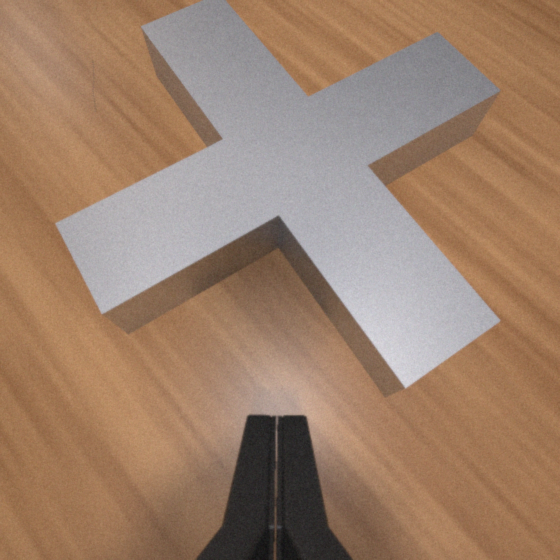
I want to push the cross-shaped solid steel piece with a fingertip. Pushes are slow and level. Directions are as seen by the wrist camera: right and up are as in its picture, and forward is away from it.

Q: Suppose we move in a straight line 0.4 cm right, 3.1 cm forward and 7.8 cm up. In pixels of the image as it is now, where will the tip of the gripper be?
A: (290, 151)

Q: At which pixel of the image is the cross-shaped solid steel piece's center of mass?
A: (293, 173)

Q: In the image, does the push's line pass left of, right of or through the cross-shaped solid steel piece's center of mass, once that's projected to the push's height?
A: Through it

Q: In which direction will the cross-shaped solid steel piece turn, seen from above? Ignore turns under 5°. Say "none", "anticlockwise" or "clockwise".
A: none

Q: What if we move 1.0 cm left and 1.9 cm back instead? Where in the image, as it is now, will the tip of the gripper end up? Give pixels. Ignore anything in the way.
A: (219, 501)

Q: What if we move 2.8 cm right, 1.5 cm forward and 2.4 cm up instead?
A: (384, 341)
